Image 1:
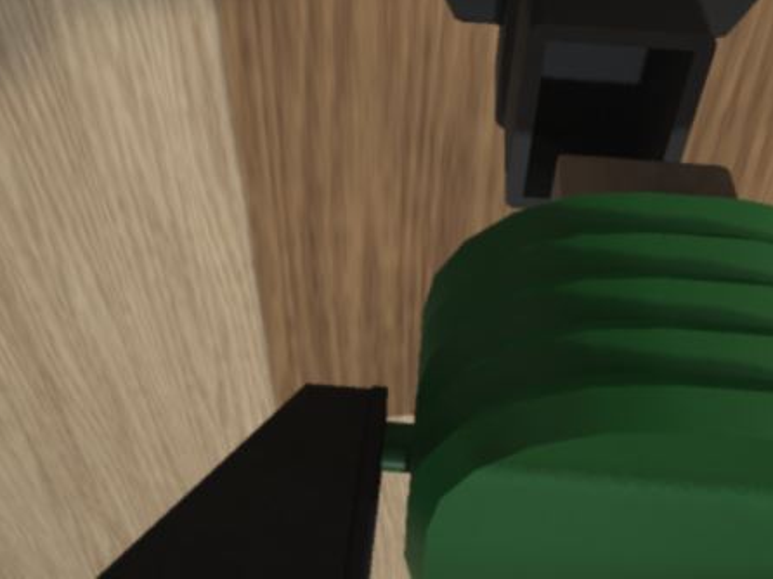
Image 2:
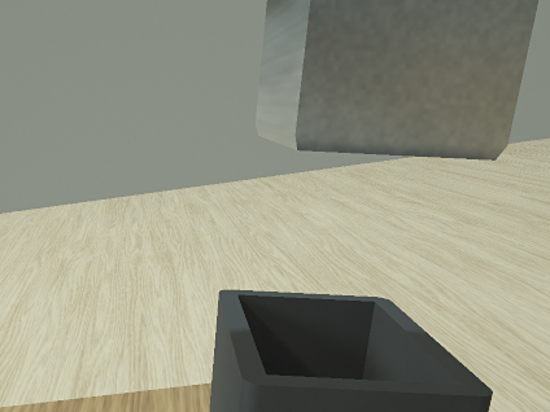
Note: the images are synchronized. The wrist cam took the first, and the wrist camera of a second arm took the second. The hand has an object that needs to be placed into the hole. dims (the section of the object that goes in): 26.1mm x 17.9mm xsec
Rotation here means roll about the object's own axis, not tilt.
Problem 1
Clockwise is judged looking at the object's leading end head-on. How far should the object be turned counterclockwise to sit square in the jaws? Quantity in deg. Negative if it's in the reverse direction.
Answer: 0
